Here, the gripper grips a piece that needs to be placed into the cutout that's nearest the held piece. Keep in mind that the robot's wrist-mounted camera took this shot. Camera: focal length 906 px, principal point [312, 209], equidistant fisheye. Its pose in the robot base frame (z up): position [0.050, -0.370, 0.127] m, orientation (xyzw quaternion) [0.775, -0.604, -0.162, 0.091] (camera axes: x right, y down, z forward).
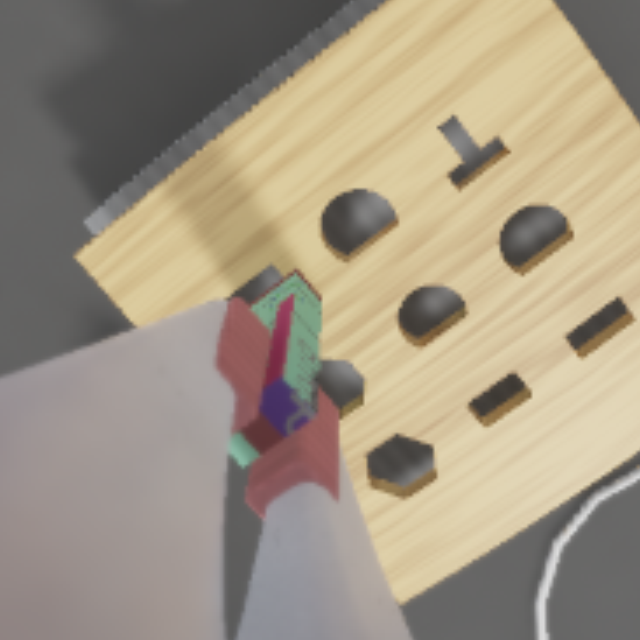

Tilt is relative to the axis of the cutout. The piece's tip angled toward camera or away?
away
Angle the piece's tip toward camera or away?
toward
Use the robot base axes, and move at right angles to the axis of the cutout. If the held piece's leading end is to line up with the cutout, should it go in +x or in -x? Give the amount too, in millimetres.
1.2 mm -x
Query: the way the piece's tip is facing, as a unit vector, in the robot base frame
[-0.14, 0.09, -0.99]
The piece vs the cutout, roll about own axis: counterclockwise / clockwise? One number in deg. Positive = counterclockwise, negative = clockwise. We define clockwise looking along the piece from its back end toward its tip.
0
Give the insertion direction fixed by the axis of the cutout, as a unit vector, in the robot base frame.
[-0.11, 0.08, -0.99]
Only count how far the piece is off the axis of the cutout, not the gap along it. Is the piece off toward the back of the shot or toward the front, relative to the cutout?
Toward the front
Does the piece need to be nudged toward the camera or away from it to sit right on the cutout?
Away from it
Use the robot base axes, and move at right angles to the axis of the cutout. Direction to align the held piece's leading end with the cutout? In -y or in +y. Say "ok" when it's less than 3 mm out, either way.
+y
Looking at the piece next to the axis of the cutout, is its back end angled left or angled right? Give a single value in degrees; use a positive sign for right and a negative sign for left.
0
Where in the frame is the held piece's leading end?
[282, 303]
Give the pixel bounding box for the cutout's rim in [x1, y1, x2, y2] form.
[212, 263, 302, 343]
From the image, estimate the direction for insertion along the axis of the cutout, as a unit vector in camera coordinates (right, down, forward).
[0.03, -0.26, 0.97]
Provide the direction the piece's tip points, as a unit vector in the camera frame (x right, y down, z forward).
[0.02, -0.22, 0.97]
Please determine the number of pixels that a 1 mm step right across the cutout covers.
6.3
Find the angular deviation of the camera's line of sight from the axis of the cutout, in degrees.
22
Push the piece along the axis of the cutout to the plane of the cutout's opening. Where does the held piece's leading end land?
[282, 302]
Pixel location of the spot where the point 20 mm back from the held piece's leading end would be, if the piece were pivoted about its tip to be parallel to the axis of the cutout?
[272, 354]
